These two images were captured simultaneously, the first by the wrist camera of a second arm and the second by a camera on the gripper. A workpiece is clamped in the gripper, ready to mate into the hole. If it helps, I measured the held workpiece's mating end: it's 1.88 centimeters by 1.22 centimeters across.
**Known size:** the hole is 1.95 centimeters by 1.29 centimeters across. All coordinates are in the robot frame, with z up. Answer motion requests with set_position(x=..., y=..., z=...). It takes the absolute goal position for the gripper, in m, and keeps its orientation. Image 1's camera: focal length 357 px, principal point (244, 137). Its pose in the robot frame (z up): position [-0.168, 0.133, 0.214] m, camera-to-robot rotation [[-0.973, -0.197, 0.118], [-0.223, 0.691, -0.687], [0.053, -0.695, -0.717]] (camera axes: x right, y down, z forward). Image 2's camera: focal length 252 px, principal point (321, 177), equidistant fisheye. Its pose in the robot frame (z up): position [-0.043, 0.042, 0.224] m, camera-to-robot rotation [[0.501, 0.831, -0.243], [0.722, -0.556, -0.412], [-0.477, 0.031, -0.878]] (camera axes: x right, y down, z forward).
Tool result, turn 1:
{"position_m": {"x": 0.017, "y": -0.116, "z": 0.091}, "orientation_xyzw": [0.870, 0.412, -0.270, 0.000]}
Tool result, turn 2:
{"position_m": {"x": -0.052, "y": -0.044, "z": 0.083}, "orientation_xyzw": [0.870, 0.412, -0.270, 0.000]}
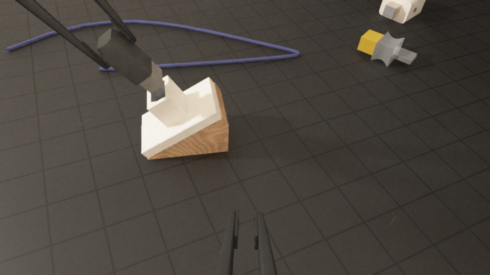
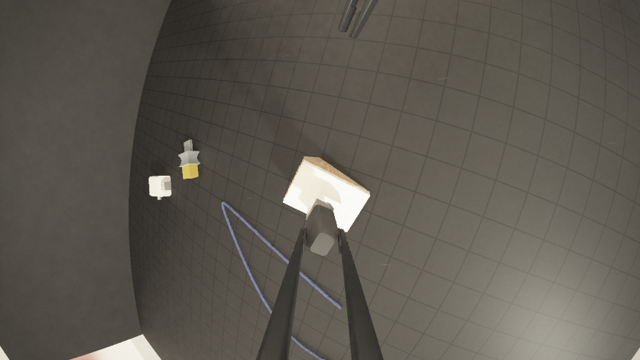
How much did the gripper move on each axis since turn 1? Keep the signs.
{"x": -0.069, "y": 0.072, "z": -0.008}

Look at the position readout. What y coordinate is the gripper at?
-0.044 m
